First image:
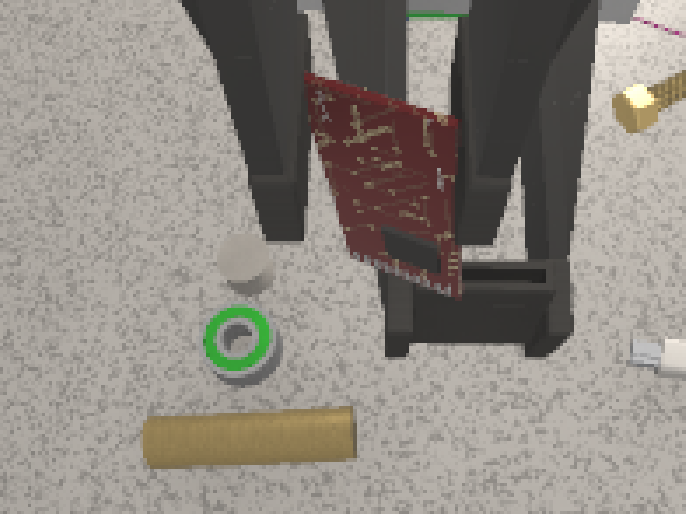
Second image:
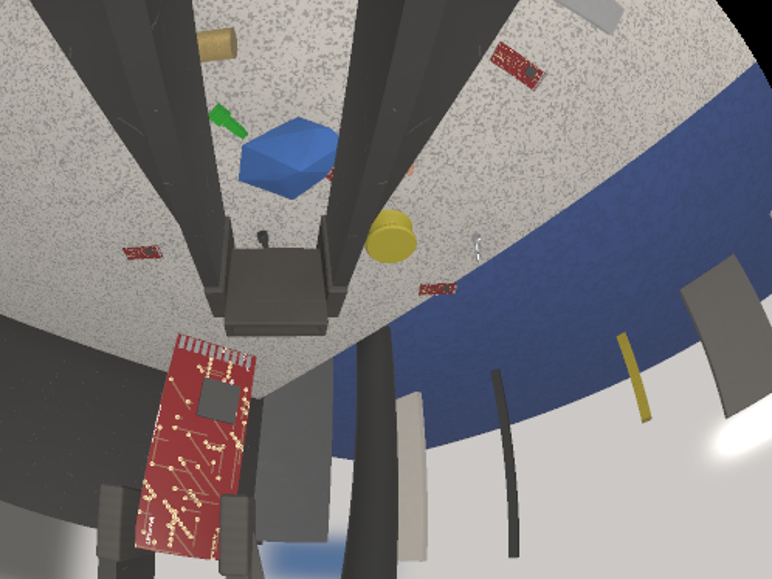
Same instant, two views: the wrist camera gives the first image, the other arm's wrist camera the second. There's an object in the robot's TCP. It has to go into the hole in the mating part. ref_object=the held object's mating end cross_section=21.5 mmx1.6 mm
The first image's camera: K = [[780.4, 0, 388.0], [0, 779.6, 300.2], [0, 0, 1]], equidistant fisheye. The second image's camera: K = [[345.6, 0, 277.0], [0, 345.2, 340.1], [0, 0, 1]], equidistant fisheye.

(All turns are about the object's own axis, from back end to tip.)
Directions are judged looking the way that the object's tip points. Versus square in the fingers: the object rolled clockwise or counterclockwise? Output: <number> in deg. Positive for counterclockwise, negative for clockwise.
-24
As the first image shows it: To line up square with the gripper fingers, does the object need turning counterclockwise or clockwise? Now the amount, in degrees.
24° counterclockwise
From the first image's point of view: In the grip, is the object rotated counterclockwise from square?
no
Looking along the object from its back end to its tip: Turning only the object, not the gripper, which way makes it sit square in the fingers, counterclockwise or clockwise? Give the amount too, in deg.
24° counterclockwise
